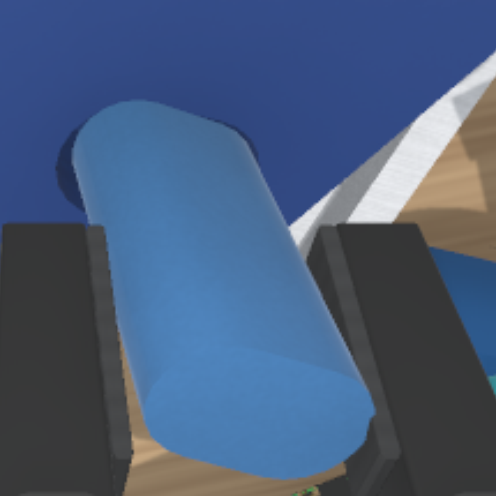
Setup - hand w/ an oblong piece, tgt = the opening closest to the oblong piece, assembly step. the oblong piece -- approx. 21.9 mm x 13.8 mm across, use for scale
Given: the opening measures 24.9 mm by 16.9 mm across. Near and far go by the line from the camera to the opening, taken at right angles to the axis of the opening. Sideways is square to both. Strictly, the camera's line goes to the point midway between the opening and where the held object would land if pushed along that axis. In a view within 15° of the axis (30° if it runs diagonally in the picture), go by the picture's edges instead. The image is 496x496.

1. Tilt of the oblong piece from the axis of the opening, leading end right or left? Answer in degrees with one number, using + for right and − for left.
0.6
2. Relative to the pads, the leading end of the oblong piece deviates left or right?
left
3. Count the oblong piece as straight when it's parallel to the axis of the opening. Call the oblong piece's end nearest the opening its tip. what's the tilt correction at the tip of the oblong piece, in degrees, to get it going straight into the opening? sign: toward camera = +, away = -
+1.9°
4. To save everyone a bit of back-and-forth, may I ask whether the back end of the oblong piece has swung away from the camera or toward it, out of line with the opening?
Toward
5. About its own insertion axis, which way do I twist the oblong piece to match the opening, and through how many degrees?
Counterclockwise, through 5.2 degrees.
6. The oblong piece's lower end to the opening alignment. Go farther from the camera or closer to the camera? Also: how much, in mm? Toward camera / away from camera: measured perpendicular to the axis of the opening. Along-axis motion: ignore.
farther, 2.3 mm
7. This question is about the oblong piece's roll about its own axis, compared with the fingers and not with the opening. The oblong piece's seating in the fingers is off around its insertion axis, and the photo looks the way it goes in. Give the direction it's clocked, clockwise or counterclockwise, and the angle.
clockwise, 22.6°
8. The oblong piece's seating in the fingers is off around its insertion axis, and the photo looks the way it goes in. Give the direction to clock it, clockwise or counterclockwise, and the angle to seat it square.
counterclockwise, 22.6°
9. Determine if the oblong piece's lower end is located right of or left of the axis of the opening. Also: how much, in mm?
right, 0.9 mm
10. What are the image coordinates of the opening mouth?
(158, 169)
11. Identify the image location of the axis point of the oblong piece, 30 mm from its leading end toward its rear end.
(234, 349)
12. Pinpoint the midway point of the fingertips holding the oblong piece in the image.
(203, 251)
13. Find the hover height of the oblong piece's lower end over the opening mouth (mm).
1.3 mm
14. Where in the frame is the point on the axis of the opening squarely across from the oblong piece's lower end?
(160, 176)
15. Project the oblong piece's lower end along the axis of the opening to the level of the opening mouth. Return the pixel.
(159, 153)
